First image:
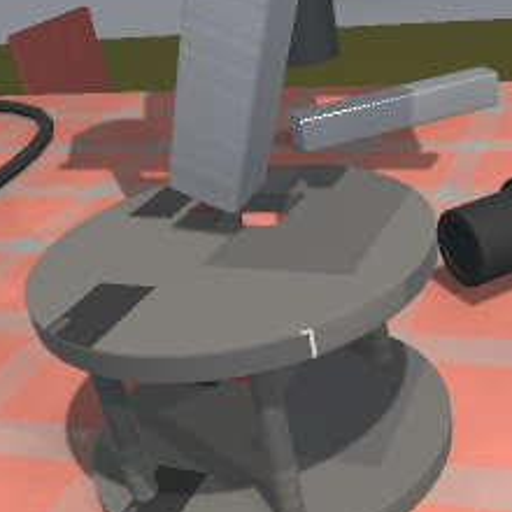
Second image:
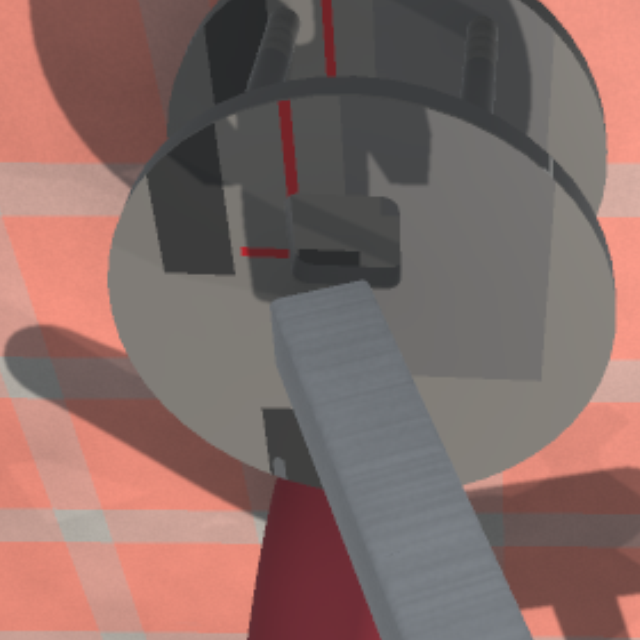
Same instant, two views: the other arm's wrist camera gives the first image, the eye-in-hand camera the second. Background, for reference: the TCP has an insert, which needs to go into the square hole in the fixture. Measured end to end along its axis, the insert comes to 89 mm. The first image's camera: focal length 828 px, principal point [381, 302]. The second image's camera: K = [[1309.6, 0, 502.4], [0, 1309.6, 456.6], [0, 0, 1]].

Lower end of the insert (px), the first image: [218, 181]
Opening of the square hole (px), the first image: [256, 206]
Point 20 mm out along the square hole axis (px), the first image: [237, 110]
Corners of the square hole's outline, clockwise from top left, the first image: [202, 222], [239, 189], [308, 191], [276, 225]
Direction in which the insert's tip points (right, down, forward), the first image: [-0.24, 0.69, 0.68]
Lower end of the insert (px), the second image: [321, 325]
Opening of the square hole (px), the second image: [344, 242]
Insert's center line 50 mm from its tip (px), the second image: [442, 611]
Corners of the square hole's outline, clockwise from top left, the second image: [282, 192], [399, 197], [401, 289], [292, 285]
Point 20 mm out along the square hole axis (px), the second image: [327, 333]
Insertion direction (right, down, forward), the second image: [0.02, -0.71, 0.70]
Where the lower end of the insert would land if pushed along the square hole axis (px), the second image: [329, 286]
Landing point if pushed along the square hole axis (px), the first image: [227, 223]
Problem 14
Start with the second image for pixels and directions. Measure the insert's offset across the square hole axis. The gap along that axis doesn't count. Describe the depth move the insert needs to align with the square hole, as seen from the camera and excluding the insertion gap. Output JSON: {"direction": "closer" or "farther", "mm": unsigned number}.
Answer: {"direction": "closer", "mm": 8.3}
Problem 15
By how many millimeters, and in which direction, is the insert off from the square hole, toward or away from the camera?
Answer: 8.3 mm away from the camera
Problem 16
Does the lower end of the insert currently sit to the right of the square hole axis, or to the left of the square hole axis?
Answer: Left
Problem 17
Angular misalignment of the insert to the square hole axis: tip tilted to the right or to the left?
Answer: Left
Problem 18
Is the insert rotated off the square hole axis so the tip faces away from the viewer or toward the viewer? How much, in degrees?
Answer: Toward, 2°
